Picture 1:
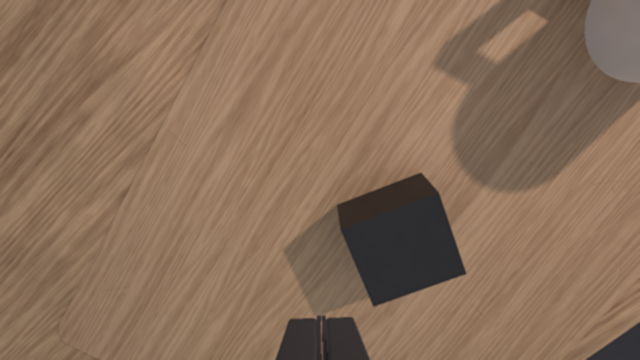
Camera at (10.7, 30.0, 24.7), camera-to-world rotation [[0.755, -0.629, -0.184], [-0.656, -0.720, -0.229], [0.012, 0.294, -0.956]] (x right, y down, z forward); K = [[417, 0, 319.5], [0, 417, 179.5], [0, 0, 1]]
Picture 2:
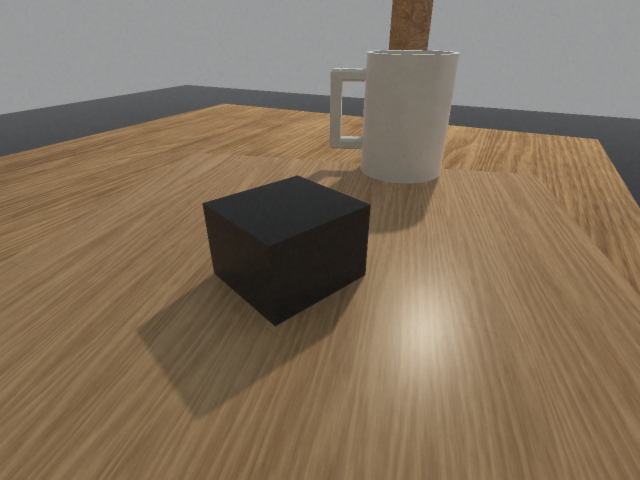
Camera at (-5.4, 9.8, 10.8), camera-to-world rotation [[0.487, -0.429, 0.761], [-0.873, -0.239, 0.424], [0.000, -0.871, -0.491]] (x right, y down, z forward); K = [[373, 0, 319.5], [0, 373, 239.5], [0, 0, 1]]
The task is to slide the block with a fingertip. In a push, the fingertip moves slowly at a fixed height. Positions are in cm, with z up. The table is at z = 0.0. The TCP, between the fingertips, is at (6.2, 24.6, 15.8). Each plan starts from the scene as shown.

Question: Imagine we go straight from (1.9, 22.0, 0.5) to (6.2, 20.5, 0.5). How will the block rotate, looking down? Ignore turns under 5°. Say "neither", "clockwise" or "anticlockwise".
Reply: clockwise

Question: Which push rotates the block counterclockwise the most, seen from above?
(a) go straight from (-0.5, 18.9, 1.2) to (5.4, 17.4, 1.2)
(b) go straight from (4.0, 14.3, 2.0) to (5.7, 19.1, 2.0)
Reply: (a)

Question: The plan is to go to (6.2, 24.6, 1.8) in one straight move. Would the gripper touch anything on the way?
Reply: No.

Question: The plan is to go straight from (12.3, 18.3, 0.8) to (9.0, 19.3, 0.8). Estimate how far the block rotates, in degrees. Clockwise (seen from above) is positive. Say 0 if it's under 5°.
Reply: -12

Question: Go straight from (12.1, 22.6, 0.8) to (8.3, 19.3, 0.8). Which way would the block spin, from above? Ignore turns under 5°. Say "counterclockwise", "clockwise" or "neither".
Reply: clockwise

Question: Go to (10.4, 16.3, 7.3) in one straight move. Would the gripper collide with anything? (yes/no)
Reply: no

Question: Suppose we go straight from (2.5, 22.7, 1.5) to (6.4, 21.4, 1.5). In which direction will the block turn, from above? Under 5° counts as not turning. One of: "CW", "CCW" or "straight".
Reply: CW

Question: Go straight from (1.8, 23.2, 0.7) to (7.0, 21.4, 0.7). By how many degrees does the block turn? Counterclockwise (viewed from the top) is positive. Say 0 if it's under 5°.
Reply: -29
